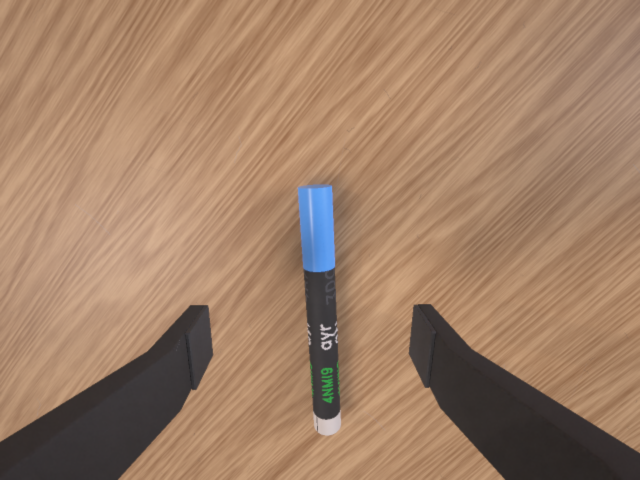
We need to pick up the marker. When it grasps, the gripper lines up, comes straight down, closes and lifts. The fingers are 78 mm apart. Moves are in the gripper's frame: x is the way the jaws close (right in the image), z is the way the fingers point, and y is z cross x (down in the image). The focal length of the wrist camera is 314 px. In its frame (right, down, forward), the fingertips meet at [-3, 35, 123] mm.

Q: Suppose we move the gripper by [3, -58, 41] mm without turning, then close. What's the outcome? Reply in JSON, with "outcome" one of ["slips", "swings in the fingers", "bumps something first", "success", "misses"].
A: {"outcome": "success"}

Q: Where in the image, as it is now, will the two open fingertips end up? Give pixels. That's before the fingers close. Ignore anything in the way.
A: [235, 171] and [402, 172]

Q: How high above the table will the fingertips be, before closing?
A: 8 mm
